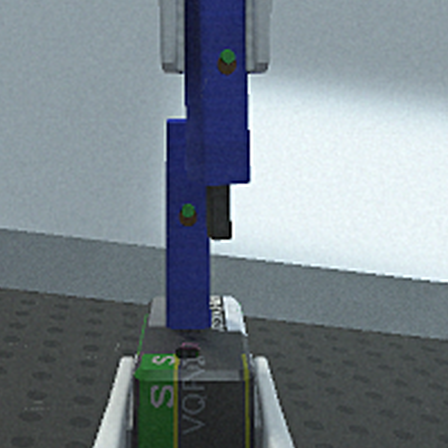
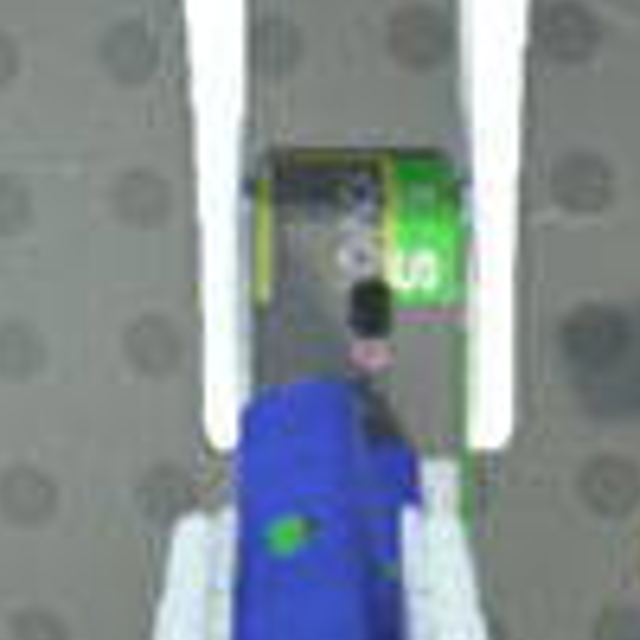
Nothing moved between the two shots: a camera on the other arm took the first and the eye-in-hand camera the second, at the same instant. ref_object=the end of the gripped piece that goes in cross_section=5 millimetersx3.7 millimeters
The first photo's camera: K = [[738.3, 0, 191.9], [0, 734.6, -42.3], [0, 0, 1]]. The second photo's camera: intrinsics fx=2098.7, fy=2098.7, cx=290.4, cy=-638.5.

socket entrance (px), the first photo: x=187, y=352
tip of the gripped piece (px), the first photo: x=219, y=237
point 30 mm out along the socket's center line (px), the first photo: x=187, y=178
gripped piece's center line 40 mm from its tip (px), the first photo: x=213, y=18
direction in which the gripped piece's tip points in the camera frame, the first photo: [0.02, 0.99, -0.16]
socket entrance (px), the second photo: x=371, y=308
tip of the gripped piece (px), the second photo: x=309, y=407
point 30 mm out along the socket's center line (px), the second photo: x=382, y=475
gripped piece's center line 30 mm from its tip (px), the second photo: x=317, y=619
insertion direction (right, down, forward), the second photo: [0.01, 0.01, 1.00]
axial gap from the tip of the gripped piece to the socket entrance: 19.7 mm
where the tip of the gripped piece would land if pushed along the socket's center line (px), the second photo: x=309, y=304
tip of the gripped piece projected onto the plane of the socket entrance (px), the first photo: x=219, y=353
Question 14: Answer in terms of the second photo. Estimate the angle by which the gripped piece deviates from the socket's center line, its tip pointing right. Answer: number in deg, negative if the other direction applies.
-1.2
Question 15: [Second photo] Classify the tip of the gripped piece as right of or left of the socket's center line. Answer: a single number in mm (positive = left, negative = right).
5.7
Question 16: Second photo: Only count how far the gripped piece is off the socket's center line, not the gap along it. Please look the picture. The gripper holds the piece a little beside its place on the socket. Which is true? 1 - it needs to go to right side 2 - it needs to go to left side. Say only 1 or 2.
1
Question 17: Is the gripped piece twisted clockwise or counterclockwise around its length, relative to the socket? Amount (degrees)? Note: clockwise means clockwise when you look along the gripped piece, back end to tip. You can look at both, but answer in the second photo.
Unclear from this view: somewhere between 4.0° clockwise and 24.0° counterclockwise. A closer look or another angle would help.
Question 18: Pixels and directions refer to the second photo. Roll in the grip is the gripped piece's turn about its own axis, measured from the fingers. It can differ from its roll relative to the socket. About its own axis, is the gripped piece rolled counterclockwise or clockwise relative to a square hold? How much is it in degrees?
Hard to tell from this view: probably between 1.0° clockwise and 27.0° counterclockwise. I'd look again from closer, or from another side.
